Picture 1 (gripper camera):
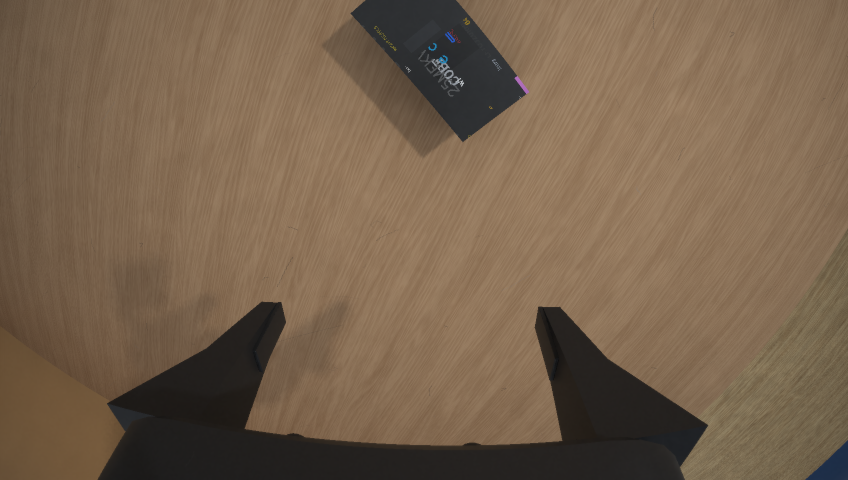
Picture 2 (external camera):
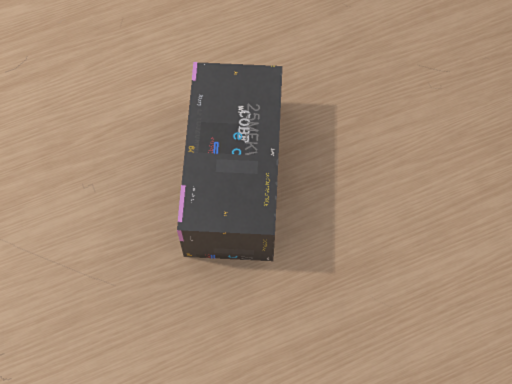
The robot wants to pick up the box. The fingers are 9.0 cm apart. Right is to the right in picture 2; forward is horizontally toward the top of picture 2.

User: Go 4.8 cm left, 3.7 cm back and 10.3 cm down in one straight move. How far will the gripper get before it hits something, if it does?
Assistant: All the way
